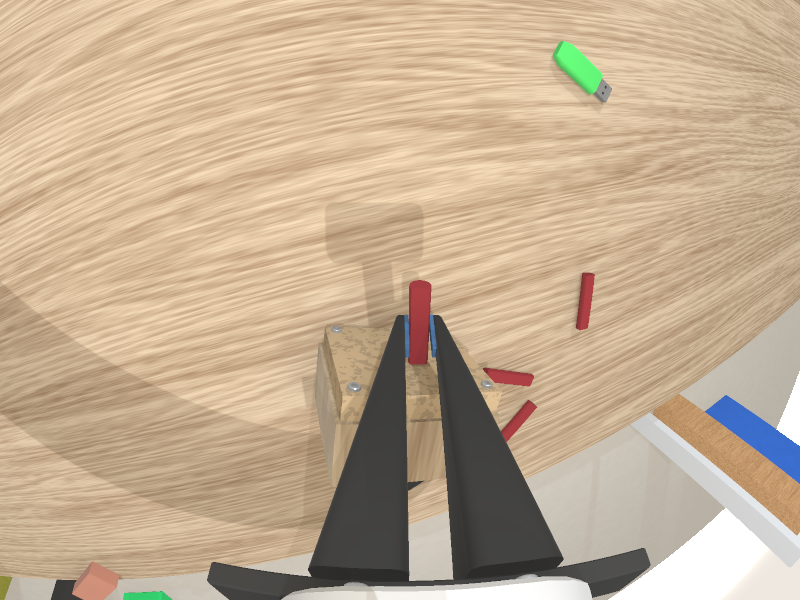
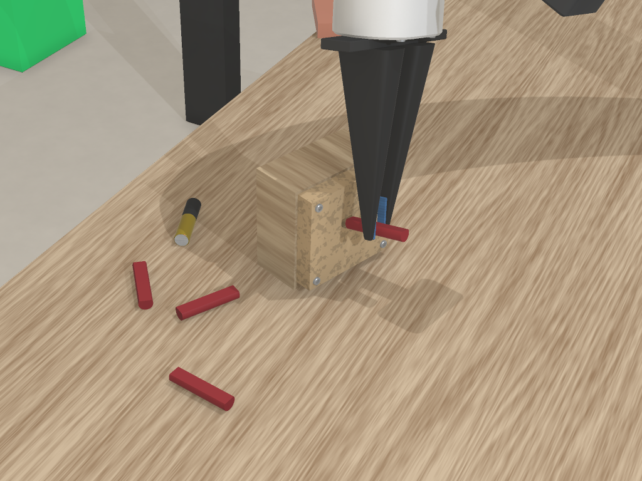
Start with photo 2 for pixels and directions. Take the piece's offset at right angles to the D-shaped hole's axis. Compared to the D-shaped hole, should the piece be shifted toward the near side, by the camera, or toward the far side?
Toward the near side, 1 mm.
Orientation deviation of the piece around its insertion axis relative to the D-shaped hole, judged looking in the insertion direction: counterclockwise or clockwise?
clockwise
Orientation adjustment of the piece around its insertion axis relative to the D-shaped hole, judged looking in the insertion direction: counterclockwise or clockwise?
counterclockwise
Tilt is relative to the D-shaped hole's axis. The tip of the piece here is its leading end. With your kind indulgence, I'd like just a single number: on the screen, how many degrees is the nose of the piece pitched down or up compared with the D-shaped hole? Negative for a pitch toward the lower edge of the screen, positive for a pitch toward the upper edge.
-15.9°
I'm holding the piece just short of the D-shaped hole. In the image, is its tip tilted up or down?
Down
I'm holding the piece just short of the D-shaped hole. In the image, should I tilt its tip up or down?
Up
